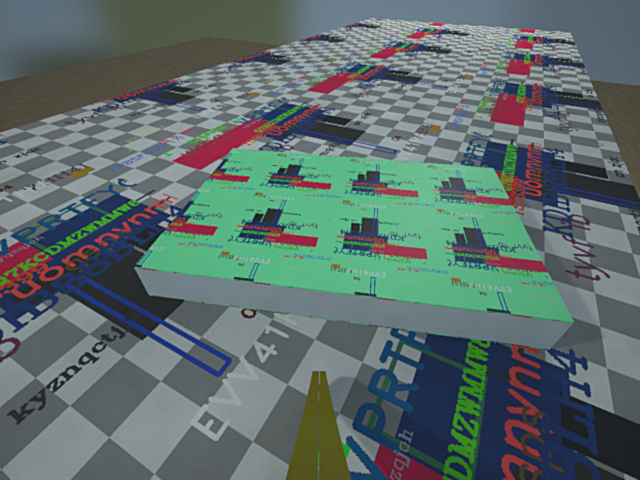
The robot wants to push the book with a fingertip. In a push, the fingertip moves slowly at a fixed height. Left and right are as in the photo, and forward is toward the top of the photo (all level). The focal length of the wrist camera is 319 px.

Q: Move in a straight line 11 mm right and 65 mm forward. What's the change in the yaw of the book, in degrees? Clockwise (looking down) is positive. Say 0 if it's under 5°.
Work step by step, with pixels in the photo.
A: The push goes from (319, 380) to (338, 272).
In the photo, it goes mostly up.
The center of mass is at (348, 221). Projected to the push's height, it's at (347, 227).
The push's line passes through the center of mass.
Pushing up, through the center of mass, slides it with almost no turn.
Answer: 0

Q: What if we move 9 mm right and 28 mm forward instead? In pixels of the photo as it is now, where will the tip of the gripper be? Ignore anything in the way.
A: (336, 325)
